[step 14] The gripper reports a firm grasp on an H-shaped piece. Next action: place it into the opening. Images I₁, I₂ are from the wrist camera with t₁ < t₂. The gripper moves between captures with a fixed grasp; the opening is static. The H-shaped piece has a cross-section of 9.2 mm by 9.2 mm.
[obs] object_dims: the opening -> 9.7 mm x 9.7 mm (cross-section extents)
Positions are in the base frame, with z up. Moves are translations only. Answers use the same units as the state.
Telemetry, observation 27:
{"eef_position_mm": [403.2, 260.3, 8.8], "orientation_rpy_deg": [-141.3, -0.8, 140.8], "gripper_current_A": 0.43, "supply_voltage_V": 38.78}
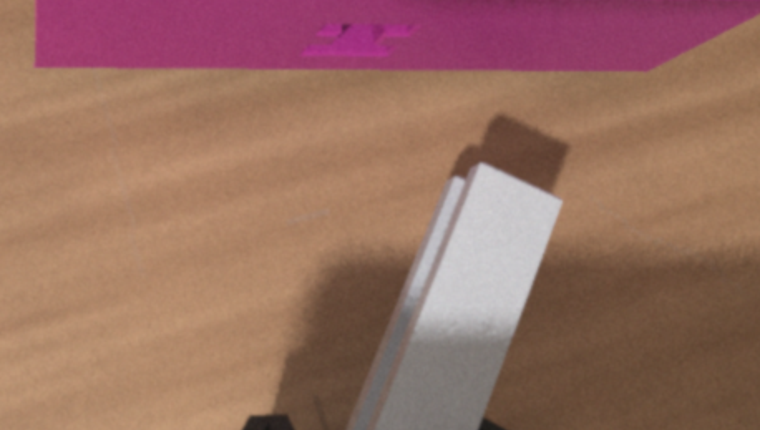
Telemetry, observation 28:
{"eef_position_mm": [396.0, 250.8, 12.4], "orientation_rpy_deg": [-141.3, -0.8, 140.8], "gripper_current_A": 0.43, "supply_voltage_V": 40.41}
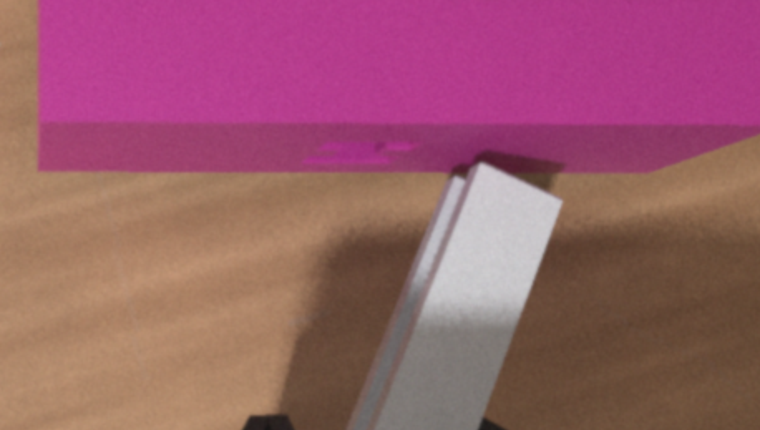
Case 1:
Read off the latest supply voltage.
40.41 V
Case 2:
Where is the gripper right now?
[396.0, 250.8, 12.4]
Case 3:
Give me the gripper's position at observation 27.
[403.2, 260.3, 8.8]
